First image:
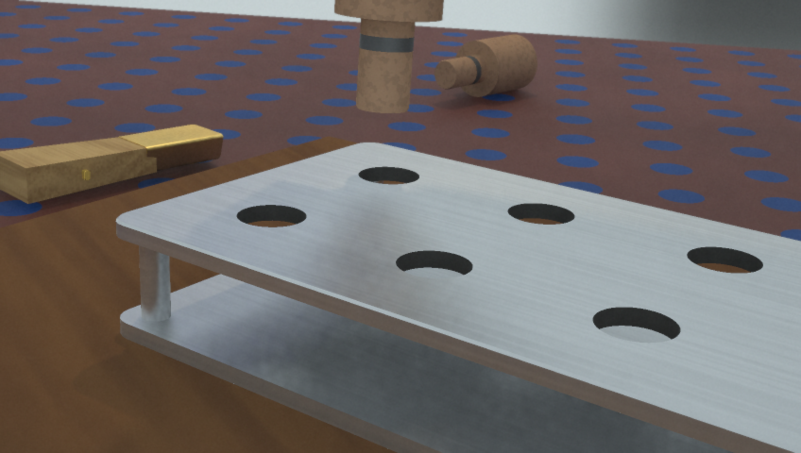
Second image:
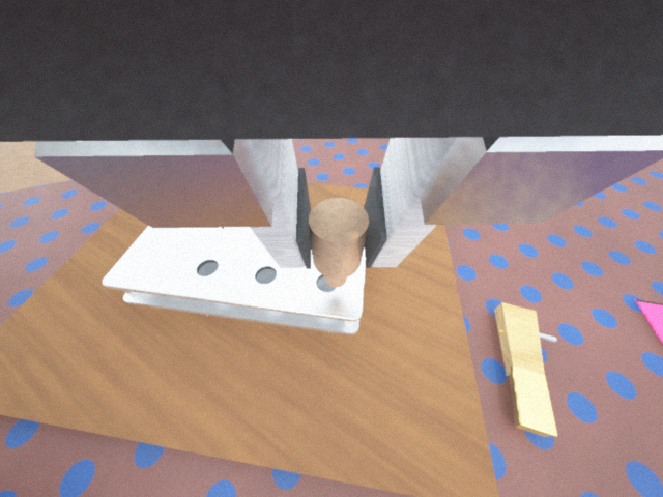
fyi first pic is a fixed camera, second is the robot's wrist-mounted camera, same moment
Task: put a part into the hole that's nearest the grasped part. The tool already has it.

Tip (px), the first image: [382, 108]
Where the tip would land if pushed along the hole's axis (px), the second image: [335, 290]
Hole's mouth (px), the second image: [327, 282]
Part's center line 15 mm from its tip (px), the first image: [387, 30]
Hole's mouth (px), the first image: [389, 175]
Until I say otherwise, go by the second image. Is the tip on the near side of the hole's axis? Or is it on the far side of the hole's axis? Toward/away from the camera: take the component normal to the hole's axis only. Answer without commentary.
Near side
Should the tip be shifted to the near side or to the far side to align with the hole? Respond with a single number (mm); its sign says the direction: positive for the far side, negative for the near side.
+4.7
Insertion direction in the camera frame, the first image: [-0.04, 0.94, 0.33]
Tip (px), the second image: [336, 278]
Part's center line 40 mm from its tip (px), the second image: [338, 222]
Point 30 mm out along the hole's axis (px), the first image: [395, 18]
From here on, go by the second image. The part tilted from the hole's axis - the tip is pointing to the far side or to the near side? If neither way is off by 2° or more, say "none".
Far side
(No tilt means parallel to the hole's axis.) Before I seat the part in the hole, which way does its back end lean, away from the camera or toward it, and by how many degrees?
Toward the camera, by 4 degrees.
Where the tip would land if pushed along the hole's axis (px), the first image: [380, 165]
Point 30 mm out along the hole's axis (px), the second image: [326, 245]
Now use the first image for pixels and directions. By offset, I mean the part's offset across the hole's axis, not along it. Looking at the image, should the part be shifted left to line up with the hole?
No
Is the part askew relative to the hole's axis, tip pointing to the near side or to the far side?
Near side
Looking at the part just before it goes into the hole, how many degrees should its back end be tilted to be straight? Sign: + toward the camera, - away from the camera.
+3°
